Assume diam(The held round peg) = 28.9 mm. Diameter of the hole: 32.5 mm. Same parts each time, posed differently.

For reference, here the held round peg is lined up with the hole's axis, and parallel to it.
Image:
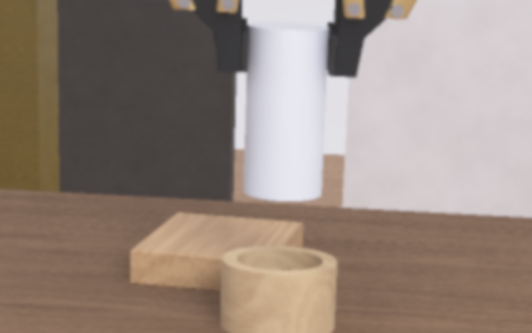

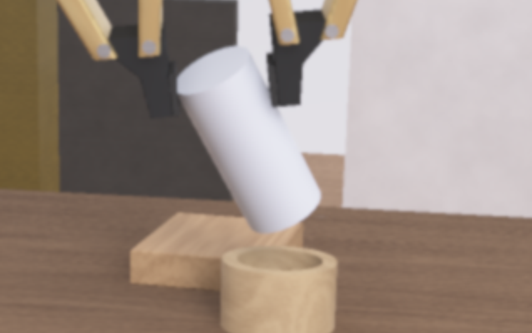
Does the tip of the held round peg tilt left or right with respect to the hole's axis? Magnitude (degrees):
right, 26.3°
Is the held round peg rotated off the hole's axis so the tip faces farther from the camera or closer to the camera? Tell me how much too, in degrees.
farther, 18.8°

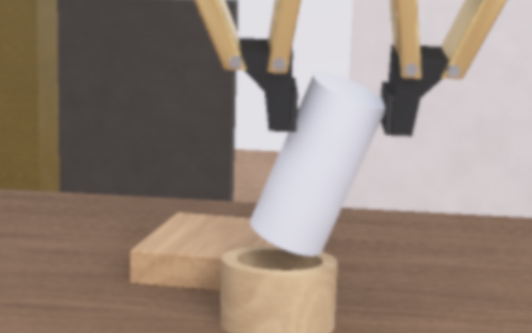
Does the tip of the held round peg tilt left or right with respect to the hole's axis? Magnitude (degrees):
left, 20.3°
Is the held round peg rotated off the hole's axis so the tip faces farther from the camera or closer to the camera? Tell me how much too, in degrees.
farther, 7.2°

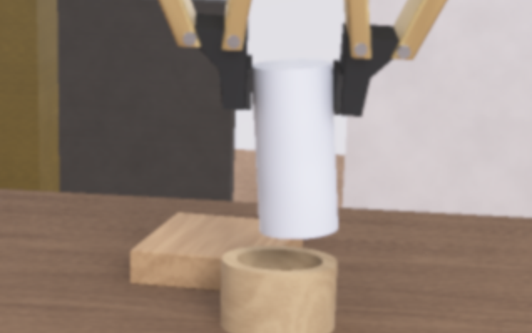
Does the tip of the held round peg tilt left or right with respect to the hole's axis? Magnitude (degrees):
right, 4.7°
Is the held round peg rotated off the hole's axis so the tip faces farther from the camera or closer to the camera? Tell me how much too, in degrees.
farther, 0.6°

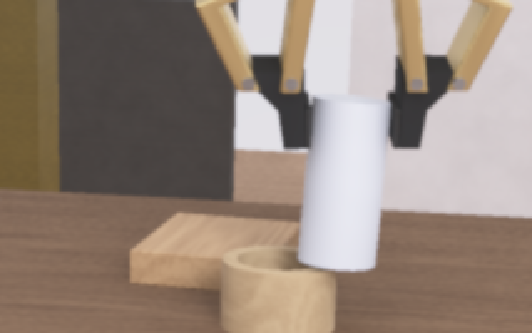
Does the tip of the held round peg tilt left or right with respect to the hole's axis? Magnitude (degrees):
left, 2.7°
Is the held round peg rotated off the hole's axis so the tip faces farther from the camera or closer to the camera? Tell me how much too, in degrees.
closer, 2.5°
